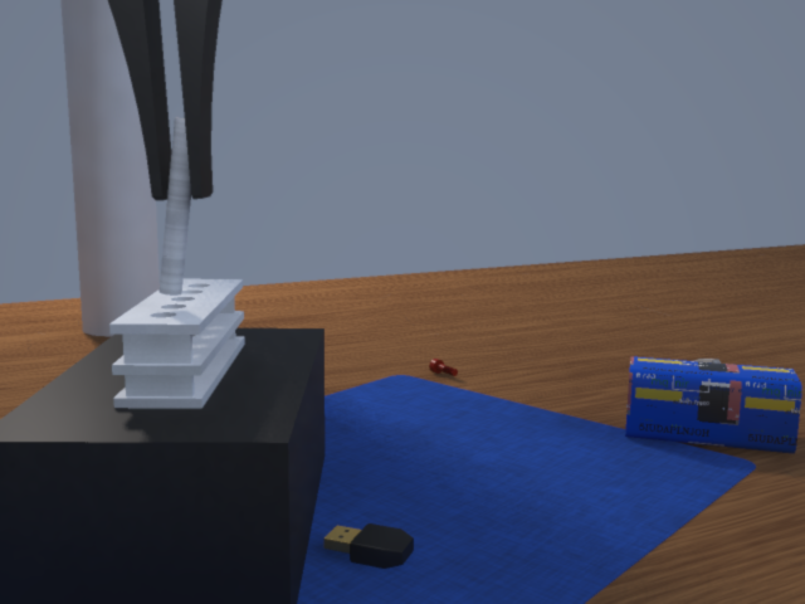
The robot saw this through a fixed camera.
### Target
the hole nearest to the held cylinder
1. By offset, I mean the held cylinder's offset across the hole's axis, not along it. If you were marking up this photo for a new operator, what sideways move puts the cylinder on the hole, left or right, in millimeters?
Right, 1.0 mm
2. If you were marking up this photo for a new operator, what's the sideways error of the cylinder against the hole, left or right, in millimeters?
Left, 1.0 mm
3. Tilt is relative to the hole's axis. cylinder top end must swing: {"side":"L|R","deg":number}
{"side":"L","deg":7}
